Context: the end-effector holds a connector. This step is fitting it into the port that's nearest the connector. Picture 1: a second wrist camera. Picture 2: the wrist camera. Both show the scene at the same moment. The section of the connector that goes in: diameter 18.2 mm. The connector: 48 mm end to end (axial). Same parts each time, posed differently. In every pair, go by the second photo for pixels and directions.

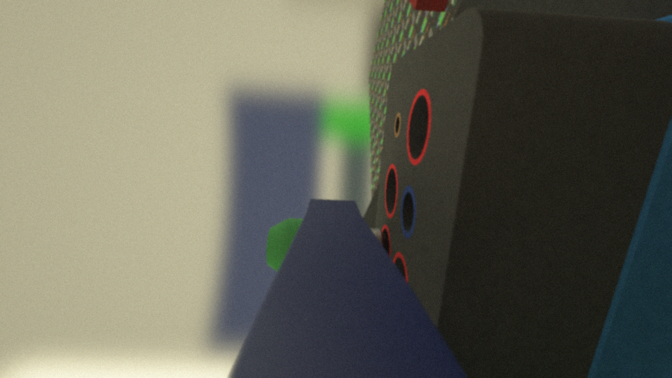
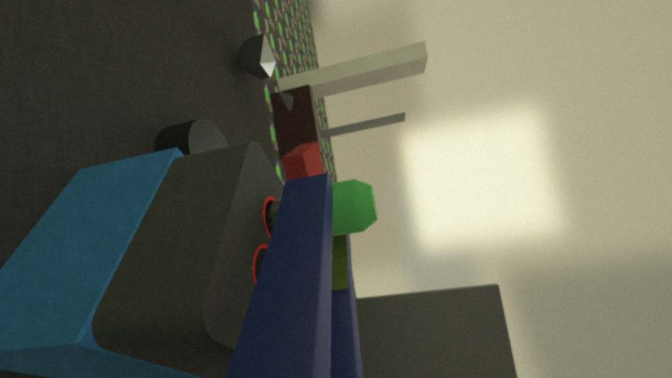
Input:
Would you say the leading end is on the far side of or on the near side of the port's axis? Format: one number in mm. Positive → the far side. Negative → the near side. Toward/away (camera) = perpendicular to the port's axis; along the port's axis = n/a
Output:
0.0

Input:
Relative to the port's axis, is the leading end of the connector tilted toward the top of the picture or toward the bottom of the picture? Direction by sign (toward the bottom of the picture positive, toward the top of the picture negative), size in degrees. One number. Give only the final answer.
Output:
0

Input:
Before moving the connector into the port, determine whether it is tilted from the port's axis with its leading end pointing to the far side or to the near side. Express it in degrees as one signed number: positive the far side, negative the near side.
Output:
0

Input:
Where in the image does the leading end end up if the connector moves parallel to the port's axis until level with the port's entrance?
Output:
[273, 219]

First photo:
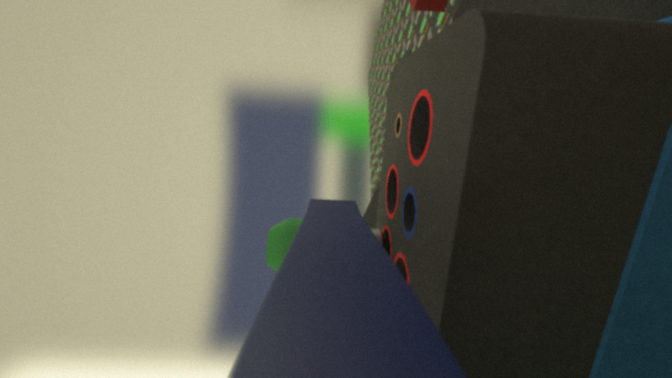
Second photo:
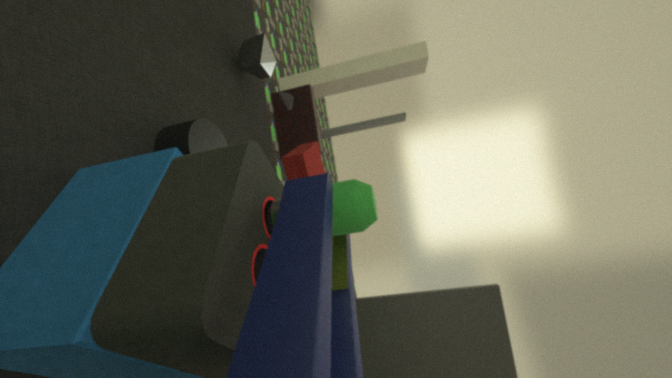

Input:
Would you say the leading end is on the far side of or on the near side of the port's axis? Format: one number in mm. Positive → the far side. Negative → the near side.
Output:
0.1

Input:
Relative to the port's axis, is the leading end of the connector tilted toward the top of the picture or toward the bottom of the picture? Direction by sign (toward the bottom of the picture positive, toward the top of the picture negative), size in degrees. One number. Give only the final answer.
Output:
0

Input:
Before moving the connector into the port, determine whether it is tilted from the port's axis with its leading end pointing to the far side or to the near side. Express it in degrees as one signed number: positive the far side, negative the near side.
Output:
0

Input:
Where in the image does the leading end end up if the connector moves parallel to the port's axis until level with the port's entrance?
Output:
[273, 219]

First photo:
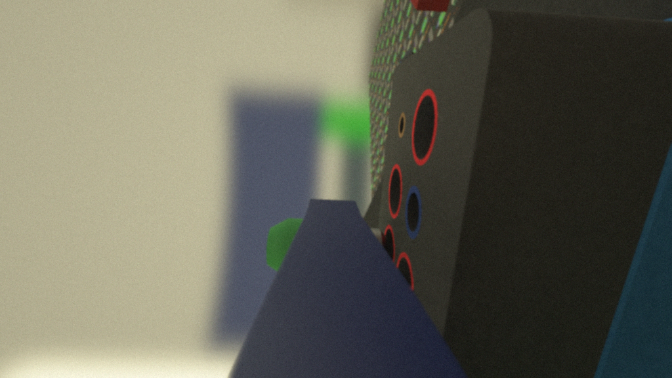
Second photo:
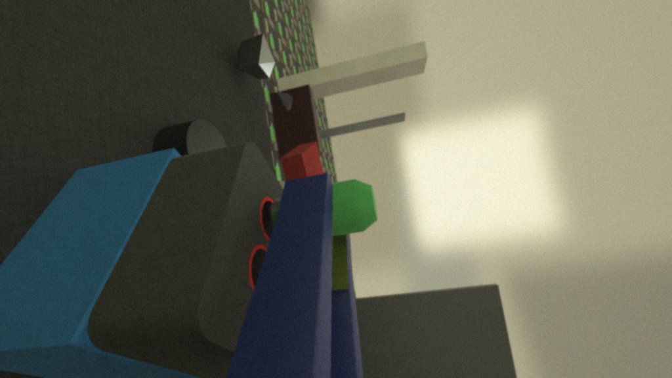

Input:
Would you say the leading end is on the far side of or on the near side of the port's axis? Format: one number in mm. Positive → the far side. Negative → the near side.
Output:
0.0

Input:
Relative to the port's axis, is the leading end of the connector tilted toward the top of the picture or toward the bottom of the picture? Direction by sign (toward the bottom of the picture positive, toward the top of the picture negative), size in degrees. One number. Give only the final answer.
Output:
0

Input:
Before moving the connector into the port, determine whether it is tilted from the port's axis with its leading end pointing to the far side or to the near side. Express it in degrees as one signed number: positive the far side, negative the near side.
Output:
0

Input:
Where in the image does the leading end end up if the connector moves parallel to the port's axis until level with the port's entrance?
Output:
[270, 219]
